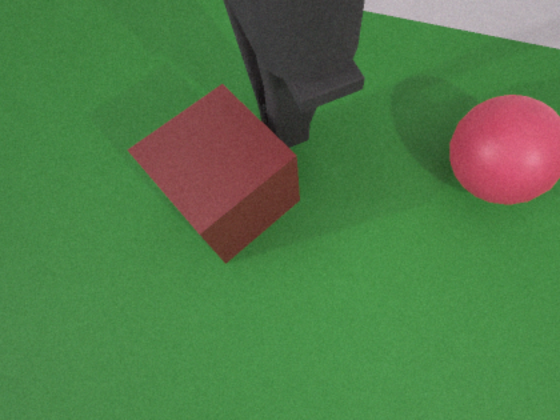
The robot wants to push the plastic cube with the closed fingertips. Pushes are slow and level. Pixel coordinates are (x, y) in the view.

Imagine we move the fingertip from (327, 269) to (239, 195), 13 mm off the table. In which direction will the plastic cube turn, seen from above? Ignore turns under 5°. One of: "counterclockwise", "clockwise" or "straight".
straight
